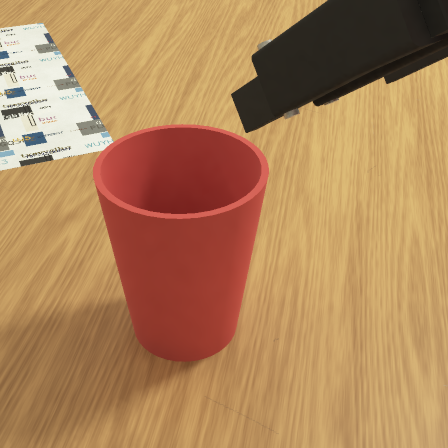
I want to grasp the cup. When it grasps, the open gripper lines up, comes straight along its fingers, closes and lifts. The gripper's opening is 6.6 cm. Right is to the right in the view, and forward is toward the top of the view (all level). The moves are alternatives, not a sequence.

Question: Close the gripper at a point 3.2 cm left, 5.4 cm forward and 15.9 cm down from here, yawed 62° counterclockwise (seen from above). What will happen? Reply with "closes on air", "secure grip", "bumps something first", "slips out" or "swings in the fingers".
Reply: slips out

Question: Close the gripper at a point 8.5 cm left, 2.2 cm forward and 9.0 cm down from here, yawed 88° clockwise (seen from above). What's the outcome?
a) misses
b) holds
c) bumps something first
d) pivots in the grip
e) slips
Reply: e

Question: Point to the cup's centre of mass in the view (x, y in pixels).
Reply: (183, 255)

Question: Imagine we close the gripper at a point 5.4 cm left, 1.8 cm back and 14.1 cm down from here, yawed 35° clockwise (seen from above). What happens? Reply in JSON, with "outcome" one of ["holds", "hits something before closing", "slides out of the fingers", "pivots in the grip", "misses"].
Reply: {"outcome": "misses"}

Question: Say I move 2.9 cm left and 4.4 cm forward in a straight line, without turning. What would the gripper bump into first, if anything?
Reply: Nothing

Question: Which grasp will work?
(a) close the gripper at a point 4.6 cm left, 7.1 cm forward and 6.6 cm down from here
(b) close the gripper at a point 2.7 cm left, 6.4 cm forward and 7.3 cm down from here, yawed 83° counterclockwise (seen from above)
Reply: (a)
